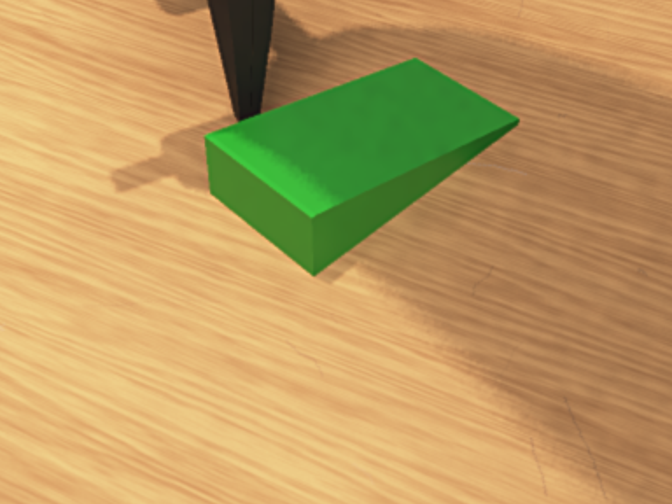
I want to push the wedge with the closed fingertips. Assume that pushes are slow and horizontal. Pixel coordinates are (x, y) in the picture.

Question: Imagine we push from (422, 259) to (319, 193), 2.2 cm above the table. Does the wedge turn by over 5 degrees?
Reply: Yes.
